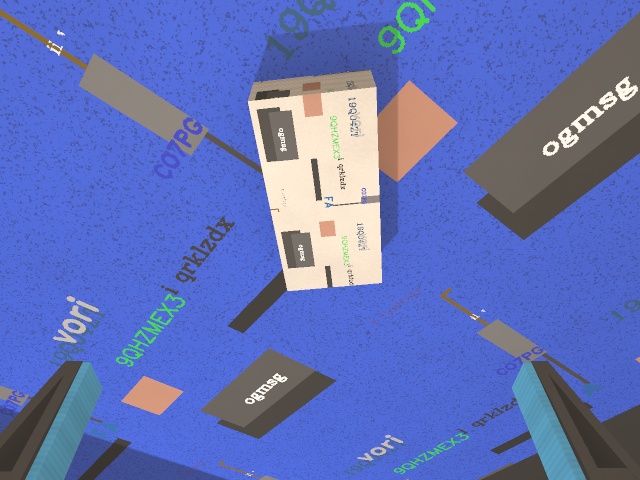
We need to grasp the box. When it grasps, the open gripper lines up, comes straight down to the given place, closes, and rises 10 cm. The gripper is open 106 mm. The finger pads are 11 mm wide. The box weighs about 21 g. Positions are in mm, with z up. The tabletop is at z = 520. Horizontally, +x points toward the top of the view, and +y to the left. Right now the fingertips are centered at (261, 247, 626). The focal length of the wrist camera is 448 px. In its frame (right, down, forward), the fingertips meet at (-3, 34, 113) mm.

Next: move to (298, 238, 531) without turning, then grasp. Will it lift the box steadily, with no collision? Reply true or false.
true

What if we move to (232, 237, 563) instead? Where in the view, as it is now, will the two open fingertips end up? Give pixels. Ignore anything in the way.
(203, 286) and (465, 286)

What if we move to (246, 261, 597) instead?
(103, 326) and (430, 326)
